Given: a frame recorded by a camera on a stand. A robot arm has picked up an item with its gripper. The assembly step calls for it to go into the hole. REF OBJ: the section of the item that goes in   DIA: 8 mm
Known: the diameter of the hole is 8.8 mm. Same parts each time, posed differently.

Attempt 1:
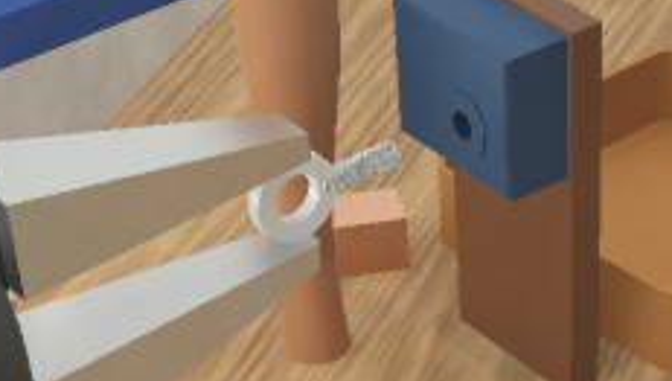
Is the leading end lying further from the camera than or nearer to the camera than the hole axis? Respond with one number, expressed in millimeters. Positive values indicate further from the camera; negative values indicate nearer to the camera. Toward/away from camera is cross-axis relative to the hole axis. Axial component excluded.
0
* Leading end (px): (394,153)
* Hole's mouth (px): (462,126)

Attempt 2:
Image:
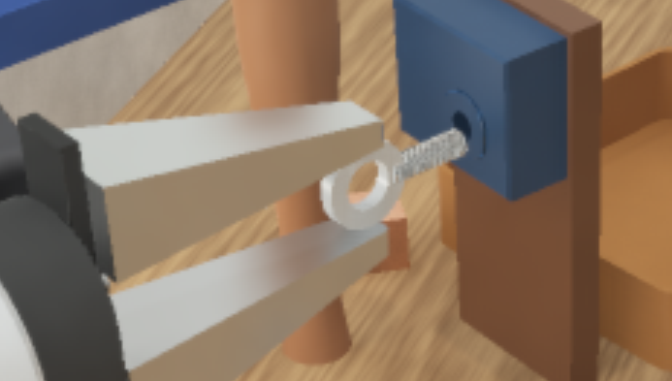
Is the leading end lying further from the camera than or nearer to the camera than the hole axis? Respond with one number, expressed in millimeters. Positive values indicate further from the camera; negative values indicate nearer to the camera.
-3
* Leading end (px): (458,142)
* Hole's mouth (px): (462,126)

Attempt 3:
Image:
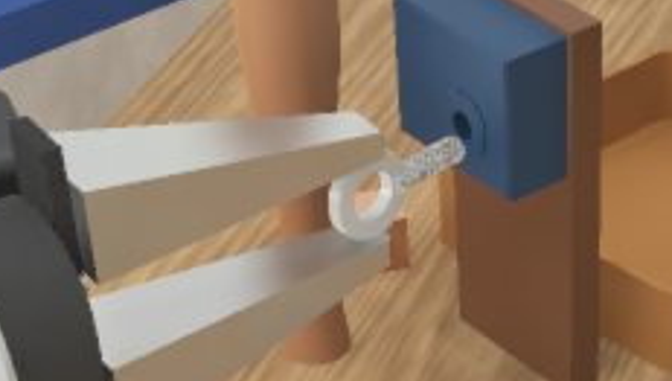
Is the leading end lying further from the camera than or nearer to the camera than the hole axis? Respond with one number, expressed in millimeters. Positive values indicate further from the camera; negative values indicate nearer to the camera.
+6
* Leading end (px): (456,148)
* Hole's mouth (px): (462,126)

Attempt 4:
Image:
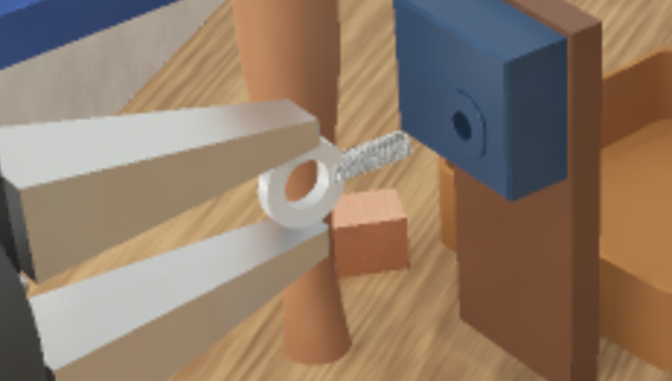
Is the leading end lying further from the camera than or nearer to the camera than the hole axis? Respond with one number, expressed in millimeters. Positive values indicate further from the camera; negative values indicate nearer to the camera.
+2
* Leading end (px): (404,143)
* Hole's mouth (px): (462,126)

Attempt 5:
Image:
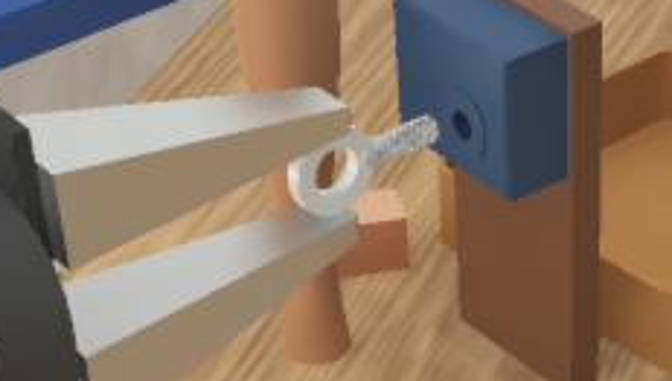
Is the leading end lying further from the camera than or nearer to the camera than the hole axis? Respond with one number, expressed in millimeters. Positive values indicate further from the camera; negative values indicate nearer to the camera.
-2
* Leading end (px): (431,128)
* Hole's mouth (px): (462,126)

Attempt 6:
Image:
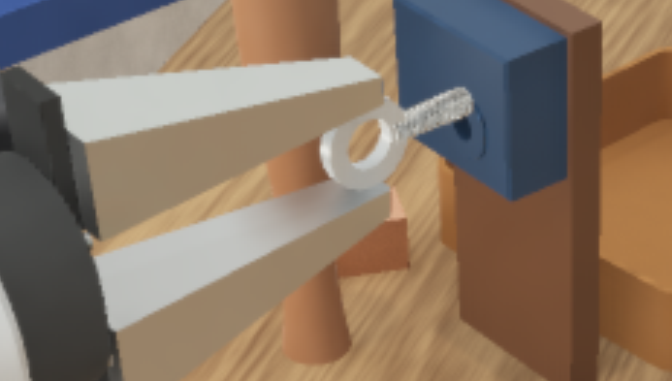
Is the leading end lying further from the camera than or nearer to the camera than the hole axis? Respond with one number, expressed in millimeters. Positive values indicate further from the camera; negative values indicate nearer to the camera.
-17
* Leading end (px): (465,100)
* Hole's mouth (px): (462,126)

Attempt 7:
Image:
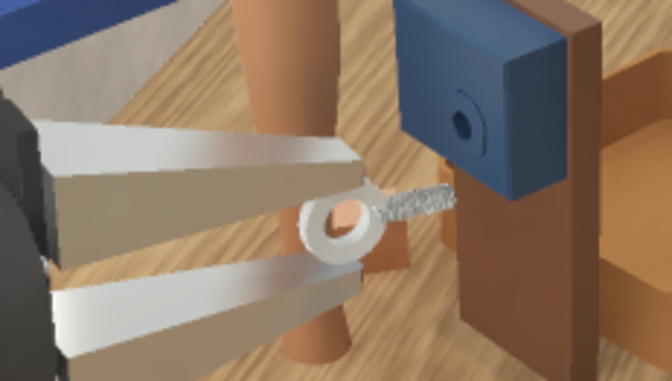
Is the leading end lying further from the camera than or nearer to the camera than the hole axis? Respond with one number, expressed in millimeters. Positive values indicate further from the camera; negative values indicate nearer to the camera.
+13
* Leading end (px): (449,195)
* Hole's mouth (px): (462,126)
